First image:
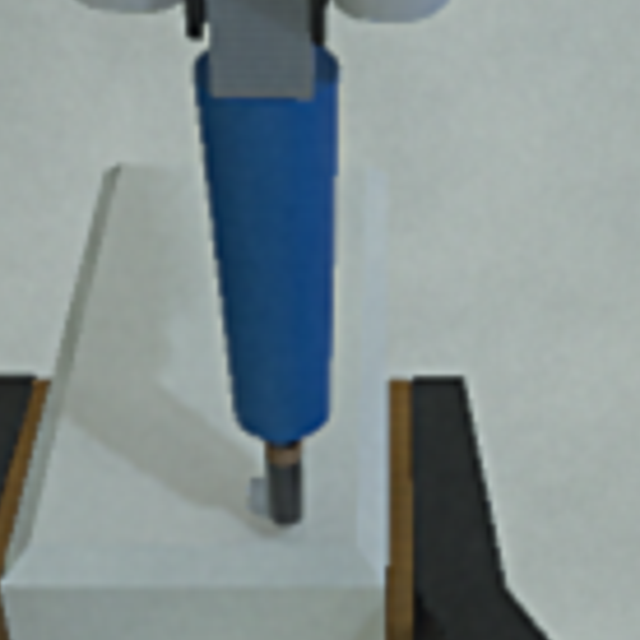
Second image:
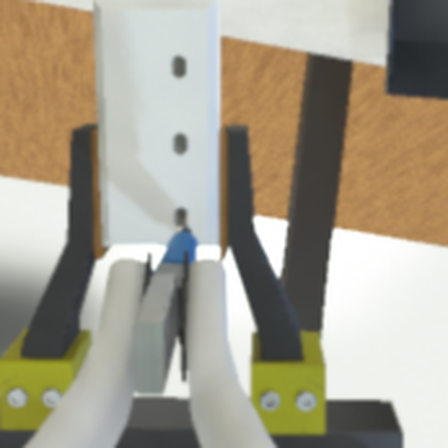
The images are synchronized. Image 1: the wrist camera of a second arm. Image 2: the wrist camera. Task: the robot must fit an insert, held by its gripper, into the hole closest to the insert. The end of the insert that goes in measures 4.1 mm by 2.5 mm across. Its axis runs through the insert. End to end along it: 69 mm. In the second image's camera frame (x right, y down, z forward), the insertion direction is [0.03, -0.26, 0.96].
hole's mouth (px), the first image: (271, 494)
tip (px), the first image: (286, 507)
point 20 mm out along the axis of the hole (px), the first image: (258, 250)
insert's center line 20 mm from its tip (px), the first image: (275, 255)
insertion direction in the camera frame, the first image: [-0.02, 0.76, 0.65]
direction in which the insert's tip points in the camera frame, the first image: [-0.02, 0.76, 0.65]
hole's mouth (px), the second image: (181, 218)
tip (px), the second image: (186, 235)
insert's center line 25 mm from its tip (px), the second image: (176, 269)
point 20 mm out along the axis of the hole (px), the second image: (172, 242)
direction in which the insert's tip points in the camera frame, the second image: [0.03, -0.26, 0.96]
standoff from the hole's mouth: 2.0 mm
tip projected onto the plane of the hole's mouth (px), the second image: (187, 233)
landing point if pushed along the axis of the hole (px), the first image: (287, 528)
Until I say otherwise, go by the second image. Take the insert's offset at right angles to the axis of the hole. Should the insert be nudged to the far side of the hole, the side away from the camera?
No
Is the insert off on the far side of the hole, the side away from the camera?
Yes
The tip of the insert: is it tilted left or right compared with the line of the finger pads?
right
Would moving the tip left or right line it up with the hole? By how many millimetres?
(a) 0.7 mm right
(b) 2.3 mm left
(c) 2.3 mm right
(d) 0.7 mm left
b
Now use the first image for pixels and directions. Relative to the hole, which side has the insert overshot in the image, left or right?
Right
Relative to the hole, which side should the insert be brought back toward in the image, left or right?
Left
